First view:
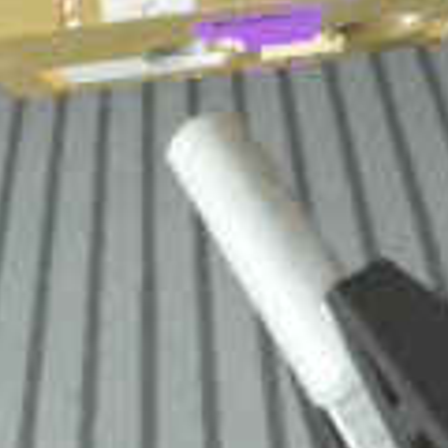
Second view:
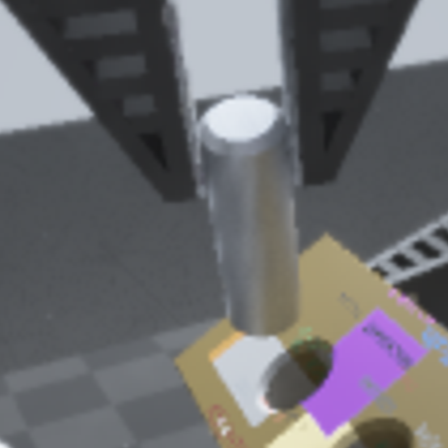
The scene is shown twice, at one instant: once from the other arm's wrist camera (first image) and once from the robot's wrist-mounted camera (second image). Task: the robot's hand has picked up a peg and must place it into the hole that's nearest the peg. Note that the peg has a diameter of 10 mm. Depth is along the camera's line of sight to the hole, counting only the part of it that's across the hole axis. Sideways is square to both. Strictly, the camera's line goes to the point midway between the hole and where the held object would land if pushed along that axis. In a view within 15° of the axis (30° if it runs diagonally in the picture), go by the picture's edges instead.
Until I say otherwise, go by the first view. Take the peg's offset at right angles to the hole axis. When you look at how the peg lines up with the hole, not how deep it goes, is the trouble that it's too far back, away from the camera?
No
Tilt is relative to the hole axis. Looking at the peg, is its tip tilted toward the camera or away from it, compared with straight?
away
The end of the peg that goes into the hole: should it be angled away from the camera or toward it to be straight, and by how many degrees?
Toward the camera, 22°
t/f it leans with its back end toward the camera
true
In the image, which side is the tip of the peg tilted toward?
Left
